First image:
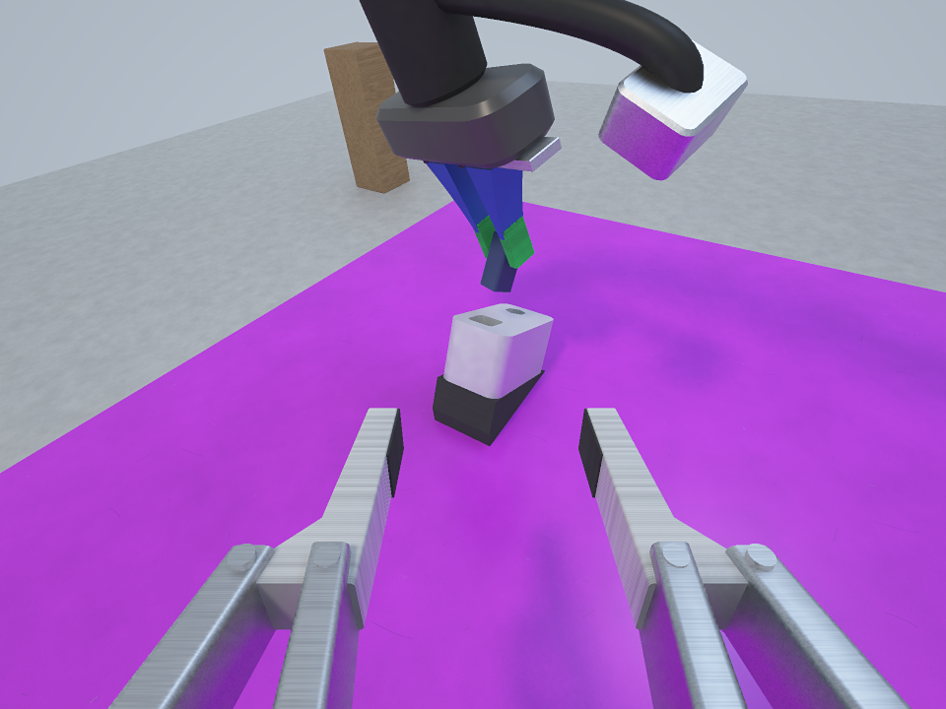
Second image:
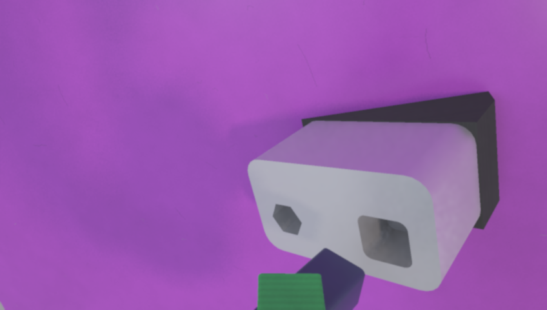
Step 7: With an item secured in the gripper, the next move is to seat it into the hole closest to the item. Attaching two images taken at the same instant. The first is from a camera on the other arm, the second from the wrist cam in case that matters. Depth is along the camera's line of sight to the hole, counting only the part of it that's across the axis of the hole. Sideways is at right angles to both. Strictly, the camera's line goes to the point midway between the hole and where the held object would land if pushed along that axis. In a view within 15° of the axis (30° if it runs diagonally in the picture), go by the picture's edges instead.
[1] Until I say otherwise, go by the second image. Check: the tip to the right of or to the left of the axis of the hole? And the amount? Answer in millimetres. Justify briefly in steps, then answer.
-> Tip at [340, 275], hole at [384, 241]
Gap along the axis ≈ 23.1 mm
Pushed straight in, it lands at [372, 238]
Its miss has a component of 11.1 px left
Scale that way ≈ 2.79 px/mm
Offset = 11.1 / 2.79 = 4.0 mm
So: left, 4.0 mm

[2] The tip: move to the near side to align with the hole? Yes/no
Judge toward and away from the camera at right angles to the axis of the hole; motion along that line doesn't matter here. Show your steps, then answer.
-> The second image: tip at [340, 275], hole at [384, 241]
The first image: tip at [495, 288], hole at [485, 320]
Let g be the gap along the axis, d the offset away from the second image's camera, and s the offset to the right in the second image
s ≈ -4.0 mm
In the second image it looks 18.7 mm out along the axis: 0.72 g + 0.7 d + 0.01 s = 18.7
In the first image it looks 23.4 mm out along the axis: 0.96 g + 0.25 d - 0.11 s = 23.4
Solving: g = 23.1 mm, d = 3.0 mm
So: yes

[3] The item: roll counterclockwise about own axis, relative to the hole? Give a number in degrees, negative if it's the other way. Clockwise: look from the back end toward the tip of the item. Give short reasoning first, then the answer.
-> Across its tip, its midline runs from [320, 263] to [361, 289]
Matched to the hole, that would run from [320, 269] to [362, 282]
So it's rolled about 19° clockwise
So: -19

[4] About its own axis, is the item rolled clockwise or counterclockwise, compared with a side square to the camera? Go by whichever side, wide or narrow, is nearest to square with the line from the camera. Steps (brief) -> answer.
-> Across its tip, its midline runs from [320, 263] to [361, 289]
Square to the camera, that would run from [323, 257] to [358, 294]
So it's rolled about 22° counterclockwise
So: counterclockwise
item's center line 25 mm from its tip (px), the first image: [504, 253]
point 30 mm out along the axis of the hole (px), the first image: [493, 278]
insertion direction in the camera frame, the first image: [-0.17, 0.93, 0.33]
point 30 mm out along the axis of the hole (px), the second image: [342, 293]
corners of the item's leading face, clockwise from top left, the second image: [323, 245], [366, 270], [357, 306], [317, 280]
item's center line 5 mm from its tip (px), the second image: [332, 283]
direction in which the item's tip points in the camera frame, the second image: [0.64, -0.34, 0.69]
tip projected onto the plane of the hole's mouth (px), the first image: [489, 319]

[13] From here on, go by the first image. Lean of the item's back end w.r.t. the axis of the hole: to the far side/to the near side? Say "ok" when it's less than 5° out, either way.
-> ok

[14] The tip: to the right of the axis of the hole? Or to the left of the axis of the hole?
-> right
